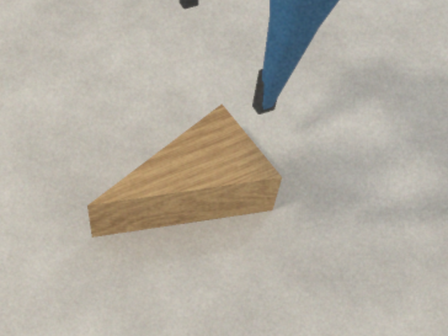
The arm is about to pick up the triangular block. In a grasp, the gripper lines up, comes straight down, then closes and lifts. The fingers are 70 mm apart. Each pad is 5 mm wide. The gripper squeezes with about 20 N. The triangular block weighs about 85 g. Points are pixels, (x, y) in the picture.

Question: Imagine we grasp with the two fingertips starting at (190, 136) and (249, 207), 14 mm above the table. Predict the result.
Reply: It's held firmly, and lifts cleanly.
